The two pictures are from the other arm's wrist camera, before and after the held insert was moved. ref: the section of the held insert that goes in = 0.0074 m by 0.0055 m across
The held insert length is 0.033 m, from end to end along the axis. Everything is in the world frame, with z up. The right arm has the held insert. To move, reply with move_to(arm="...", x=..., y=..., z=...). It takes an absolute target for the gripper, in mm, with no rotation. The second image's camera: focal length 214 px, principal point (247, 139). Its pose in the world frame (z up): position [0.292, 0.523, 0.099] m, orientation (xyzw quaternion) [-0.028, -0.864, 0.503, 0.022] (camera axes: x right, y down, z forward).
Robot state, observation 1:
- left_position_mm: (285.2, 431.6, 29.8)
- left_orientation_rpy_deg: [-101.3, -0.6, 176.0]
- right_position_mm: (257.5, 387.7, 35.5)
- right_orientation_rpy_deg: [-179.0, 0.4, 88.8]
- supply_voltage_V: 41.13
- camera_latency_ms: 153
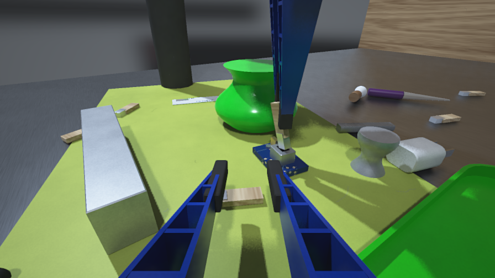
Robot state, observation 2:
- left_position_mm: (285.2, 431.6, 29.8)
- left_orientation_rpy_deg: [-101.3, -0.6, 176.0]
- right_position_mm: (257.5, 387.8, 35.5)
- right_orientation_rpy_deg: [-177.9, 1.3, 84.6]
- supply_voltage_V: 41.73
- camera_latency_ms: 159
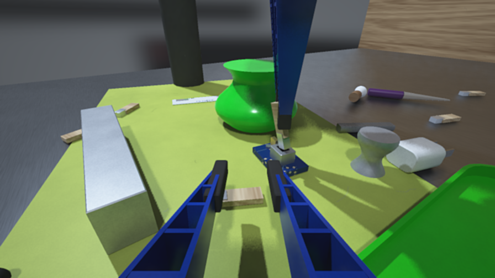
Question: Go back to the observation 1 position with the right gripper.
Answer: move_to(arm="right", x=257.5, y=387.7, z=35.5)
